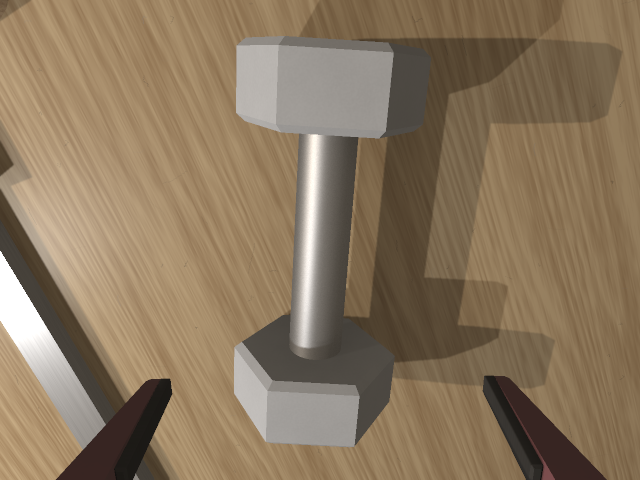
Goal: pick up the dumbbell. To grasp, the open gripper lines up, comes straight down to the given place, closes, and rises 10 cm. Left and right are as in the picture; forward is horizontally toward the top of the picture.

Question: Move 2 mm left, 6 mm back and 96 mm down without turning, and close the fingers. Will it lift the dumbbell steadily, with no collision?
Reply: No.

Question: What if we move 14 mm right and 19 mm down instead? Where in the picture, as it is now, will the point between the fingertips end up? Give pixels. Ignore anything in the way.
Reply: (378, 343)

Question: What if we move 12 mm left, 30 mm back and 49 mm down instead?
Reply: (291, 374)

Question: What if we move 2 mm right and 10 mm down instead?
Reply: (332, 362)
